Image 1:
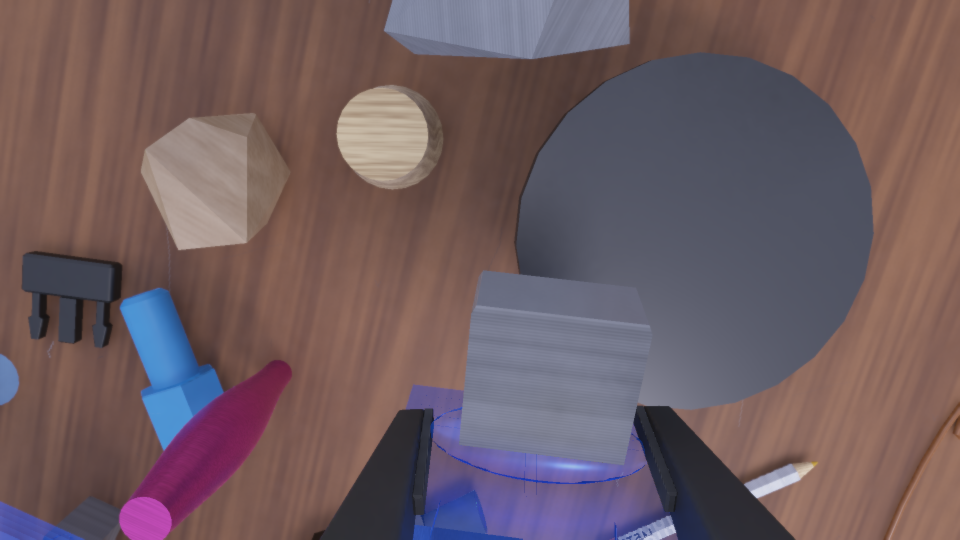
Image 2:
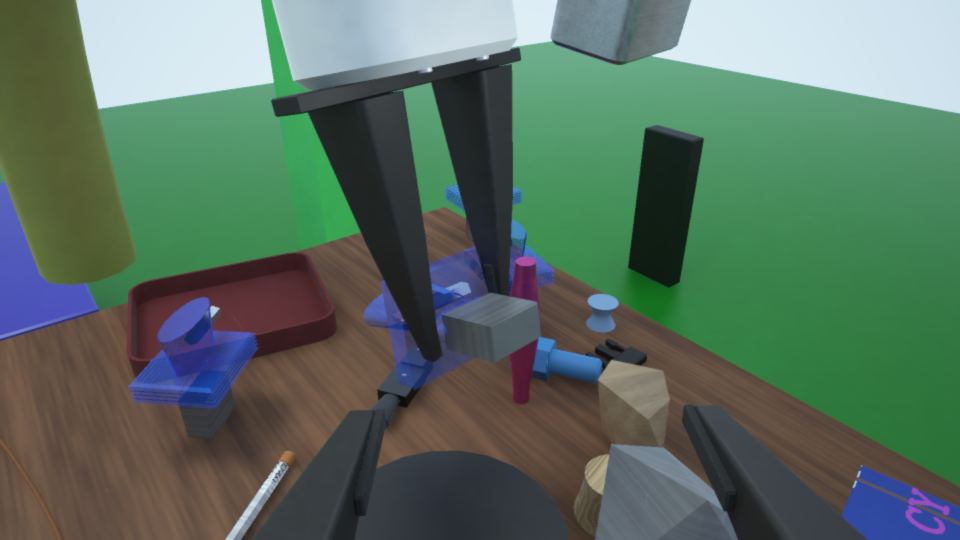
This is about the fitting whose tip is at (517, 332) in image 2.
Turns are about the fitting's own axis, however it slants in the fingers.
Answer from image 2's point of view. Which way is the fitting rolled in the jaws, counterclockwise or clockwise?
Clockwise

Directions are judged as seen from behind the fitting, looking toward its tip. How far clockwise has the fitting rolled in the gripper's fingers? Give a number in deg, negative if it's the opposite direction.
-4
